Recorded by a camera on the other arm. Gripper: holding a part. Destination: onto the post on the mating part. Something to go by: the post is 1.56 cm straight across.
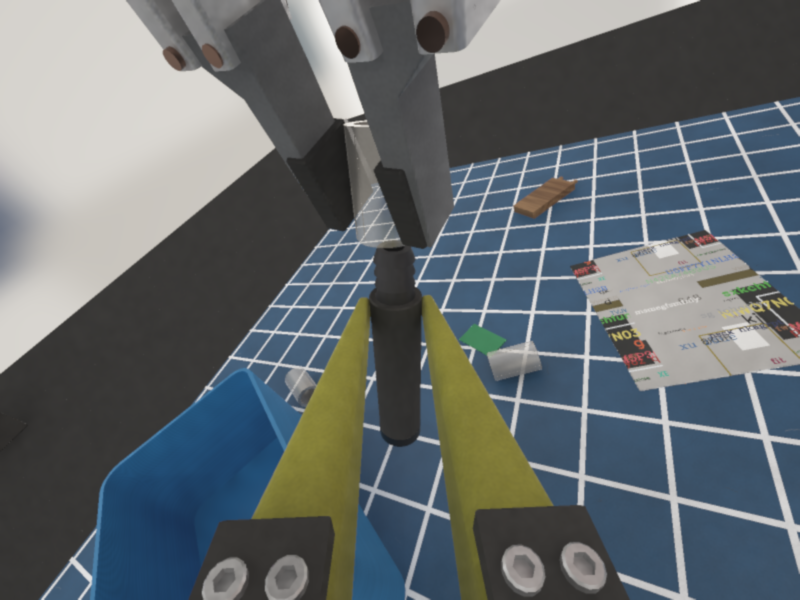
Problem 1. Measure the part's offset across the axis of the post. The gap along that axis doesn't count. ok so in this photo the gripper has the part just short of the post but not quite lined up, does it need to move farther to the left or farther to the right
farther to the right

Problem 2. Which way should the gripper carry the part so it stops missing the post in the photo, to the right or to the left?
It should carry it to the right.

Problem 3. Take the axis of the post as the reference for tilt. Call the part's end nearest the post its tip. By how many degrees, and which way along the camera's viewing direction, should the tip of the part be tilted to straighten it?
2° away from the camera

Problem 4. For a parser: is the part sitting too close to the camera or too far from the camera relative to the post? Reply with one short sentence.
It is too close to the camera.

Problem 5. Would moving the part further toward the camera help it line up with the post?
No
